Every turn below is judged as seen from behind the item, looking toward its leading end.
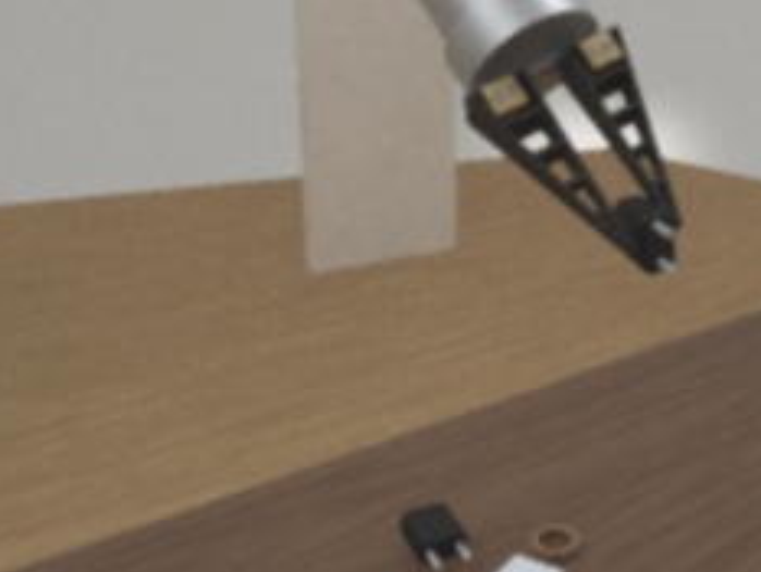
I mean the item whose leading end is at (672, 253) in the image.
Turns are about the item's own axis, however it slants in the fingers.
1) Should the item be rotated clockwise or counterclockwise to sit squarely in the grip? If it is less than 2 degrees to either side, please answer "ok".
clockwise
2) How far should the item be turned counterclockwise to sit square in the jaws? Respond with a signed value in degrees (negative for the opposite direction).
-13
